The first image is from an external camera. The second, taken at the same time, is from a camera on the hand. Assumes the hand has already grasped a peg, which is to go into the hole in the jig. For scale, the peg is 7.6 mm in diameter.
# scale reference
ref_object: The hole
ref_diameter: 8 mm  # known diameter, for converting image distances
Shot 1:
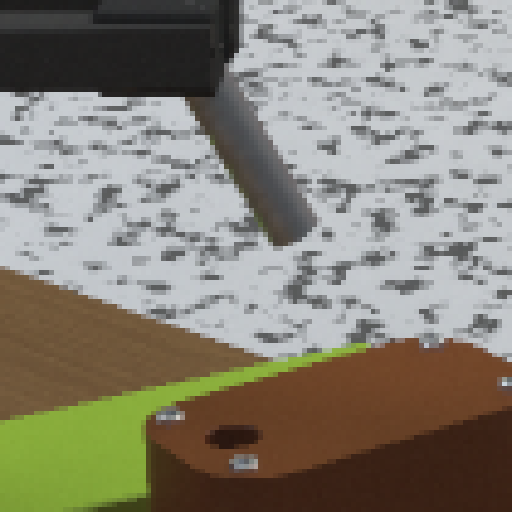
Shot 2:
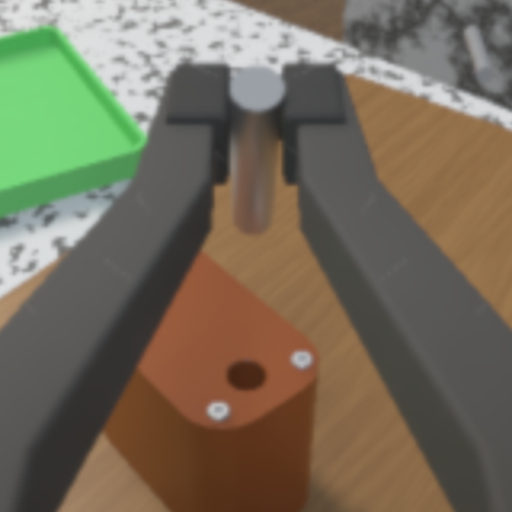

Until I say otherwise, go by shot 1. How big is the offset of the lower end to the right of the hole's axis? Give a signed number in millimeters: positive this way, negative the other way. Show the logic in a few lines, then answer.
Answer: Lower end at (296, 234), hole at (232, 436)
Gap along the axis ≈ 31.8 mm
Pushed straight in, it lands at (303, 440)
Its miss has a component of 71.3 px to the right
Scale that way ≈ 7.01 px/mm
Offset = 71.3 / 7.01 = 10.2 mm
Answer: 10.2
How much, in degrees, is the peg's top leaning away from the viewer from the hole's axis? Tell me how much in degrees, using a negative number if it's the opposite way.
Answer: 3
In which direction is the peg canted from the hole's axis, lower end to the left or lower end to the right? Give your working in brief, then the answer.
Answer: Lower end at (296, 234)
20 mm back along its center line: (225, 115)
If it were straight, that would be at (291, 99)
The difference has a component of 66.4 px to the left
At about 7.27 px/mm, that's 66.4 / 7.27 = 9.1 mm
Its top leans asin(9.1 / 20) = 27° that way, so its lower end points to the right
Answer: Right
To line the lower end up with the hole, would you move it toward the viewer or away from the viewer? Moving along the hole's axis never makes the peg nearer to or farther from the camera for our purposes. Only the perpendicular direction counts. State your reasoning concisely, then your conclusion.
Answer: Shot 1: lower end at (296, 234), hole at (232, 436)
Shot 2: lower end at (252, 216), hole at (246, 374)
Let g be the gap along the axis, d the offset away from shot 1's camera, and s the offset to the right in shot 1
s ≈ 10.2 mm
In shot 1 it looks 27.8 mm out along the axis: 0.91 g + 0.41 d - 0.01 s = 27.8
In shot 2 it looks 1.4 mm across the axis (right is positive): -0.99 d - 0.14 s = 1.4
Solving: g = 31.9 mm, d = -2.9 mm
Answer: Away
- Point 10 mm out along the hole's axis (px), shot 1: (229, 372)
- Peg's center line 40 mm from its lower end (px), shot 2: (256, 97)
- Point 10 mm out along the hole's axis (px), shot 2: (246, 340)
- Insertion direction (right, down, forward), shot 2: [0.00, 0.85, 0.53]
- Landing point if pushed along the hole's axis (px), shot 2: (252, 337)
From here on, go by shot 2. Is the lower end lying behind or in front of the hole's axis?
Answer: Behind
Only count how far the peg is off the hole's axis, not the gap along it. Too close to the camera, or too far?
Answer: Too far.
